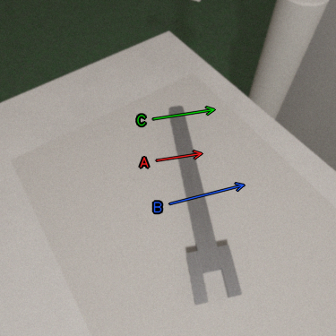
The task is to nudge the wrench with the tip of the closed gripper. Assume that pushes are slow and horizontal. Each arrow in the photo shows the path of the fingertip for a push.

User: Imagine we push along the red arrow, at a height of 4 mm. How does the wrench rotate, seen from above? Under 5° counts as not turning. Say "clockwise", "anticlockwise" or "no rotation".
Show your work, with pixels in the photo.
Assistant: The push goes from [156, 160] to [201, 153].
In the photo, it goes mostly right.
The center of mass is at [194, 194].
The push's line passes above the center of mass.
Pushing right, above the center of mass, turns it clockwise.
Answer: clockwise
